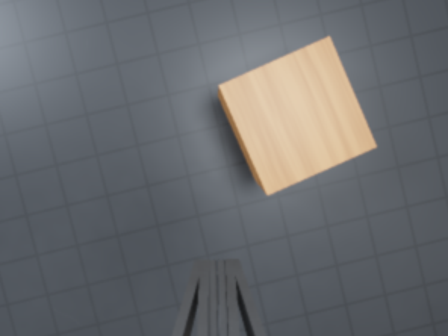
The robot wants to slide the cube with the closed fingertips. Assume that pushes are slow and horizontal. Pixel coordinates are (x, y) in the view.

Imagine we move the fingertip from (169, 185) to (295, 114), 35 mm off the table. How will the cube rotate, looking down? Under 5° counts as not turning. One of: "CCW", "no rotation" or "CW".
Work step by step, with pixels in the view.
In the view, it goes mostly right.
The center of mass is at (287, 118).
The push's line passes through the center of mass.
Pushing right, through the center of mass, slides it with almost no turn.
Answer: no rotation
